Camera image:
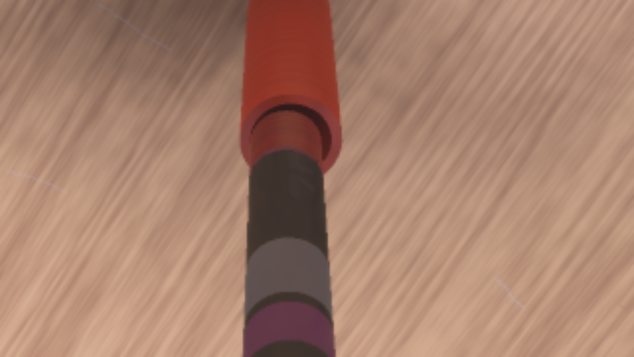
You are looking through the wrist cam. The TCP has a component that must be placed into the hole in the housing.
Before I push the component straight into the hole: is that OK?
No. Shift the component 0.8 mm right and 2.6 mm to the far side. Then guide it straight in.
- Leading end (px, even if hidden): (285, 139)
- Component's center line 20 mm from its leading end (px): (286, 211)
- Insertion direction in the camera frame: [-0.02, -0.32, 0.95]
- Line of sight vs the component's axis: 28°
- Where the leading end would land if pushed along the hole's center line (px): (285, 124)
